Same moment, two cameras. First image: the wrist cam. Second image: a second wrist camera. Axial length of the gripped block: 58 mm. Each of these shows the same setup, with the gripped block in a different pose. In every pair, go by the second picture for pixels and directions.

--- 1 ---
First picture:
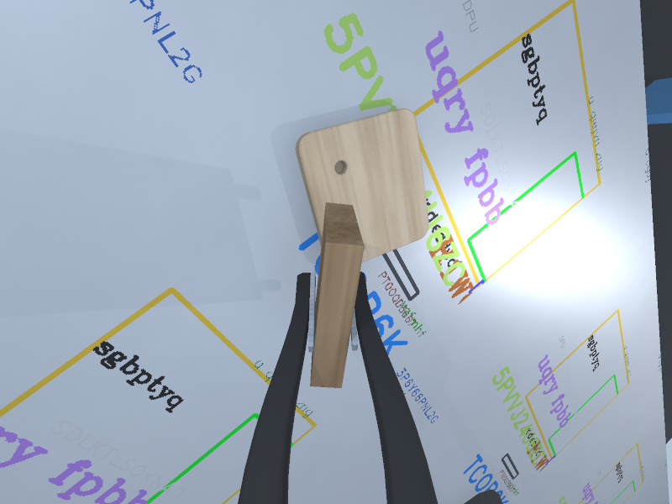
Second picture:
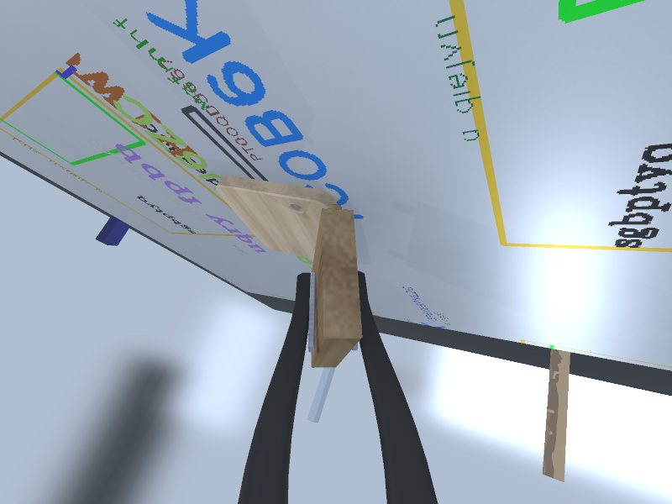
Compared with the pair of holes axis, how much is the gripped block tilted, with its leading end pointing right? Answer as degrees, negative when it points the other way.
-19

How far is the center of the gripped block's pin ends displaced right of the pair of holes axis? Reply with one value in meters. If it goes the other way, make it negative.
0.0103
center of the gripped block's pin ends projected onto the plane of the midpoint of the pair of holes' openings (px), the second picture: x=334, y=219
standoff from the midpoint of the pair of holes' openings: 0.0092 m

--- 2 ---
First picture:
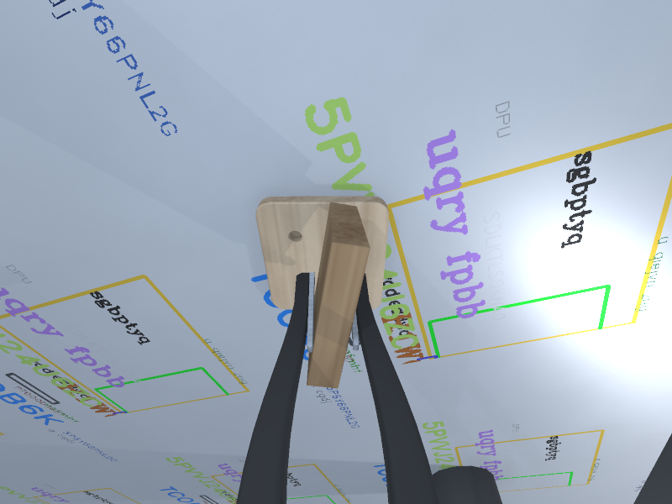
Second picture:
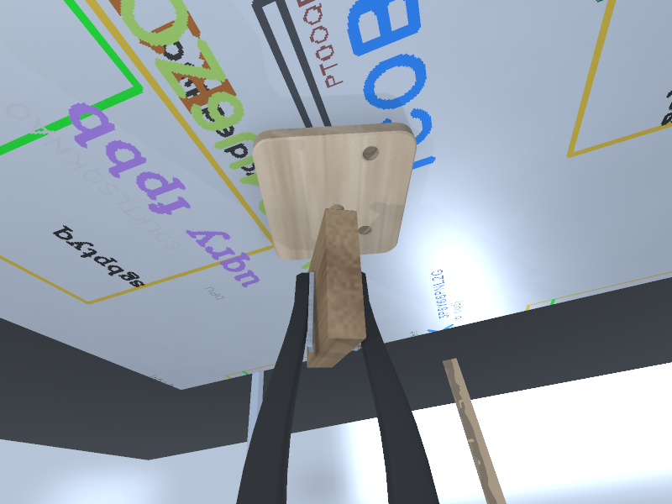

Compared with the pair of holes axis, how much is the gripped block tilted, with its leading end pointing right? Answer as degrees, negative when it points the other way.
5

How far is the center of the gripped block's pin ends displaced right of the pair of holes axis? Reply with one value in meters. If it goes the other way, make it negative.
-0.0222
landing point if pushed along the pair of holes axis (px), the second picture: x=326, y=223
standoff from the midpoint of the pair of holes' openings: 0.0084 m

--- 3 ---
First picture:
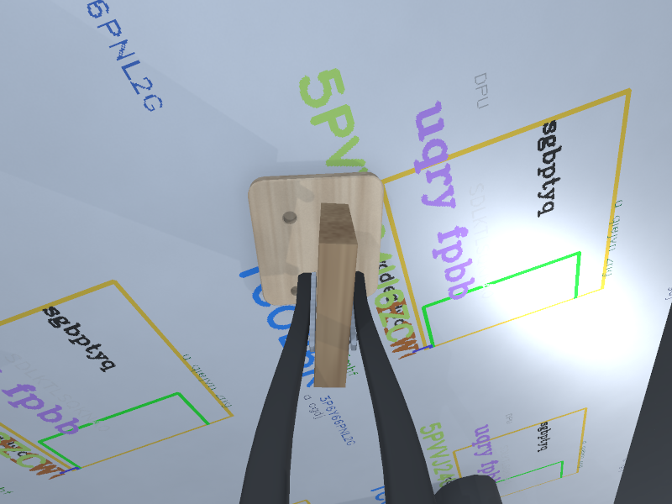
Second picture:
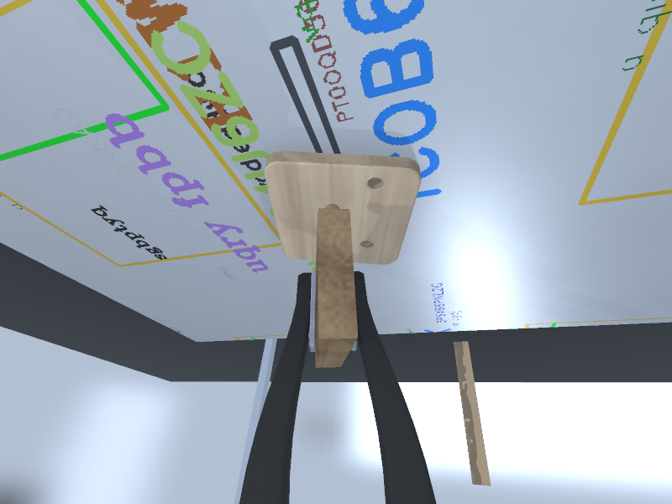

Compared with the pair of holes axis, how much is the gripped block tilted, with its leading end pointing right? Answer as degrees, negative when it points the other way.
-6

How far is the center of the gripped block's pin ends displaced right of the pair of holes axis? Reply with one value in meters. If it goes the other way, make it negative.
-0.0202
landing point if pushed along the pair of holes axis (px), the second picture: x=330, y=220
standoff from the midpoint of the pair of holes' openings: 0.0097 m
